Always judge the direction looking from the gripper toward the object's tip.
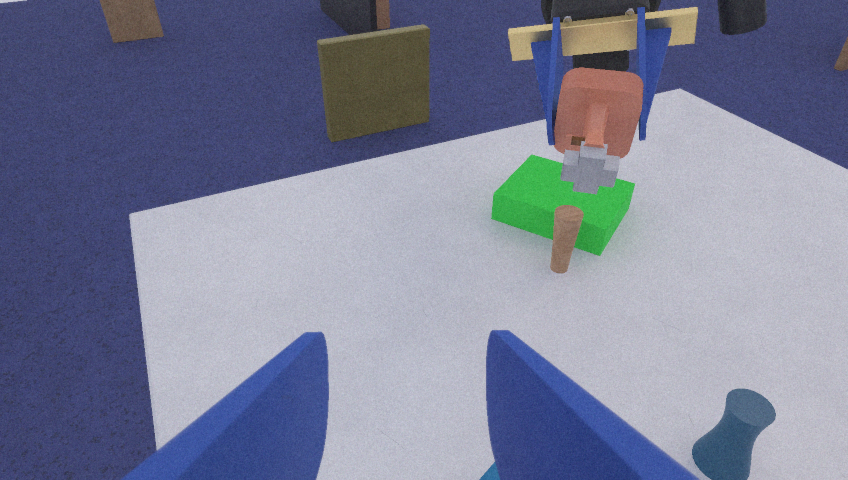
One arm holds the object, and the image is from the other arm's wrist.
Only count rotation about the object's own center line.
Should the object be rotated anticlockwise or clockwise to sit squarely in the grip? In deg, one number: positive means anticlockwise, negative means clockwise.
-11

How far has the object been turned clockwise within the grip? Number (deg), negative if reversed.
-11
